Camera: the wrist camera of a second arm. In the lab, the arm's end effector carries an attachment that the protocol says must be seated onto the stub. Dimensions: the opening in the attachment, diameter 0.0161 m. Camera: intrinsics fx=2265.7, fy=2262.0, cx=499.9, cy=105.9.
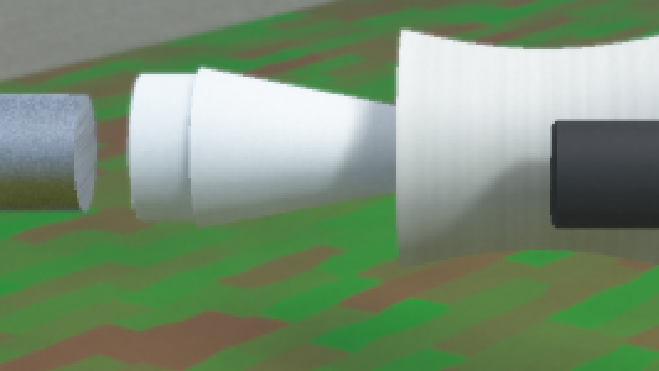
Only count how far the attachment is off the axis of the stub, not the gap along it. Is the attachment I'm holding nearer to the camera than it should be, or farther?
It's farther than it should be.
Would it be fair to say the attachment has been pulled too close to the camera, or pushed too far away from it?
pushed
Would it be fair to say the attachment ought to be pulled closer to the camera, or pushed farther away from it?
pulled
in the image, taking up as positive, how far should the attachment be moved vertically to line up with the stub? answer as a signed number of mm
-1 mm
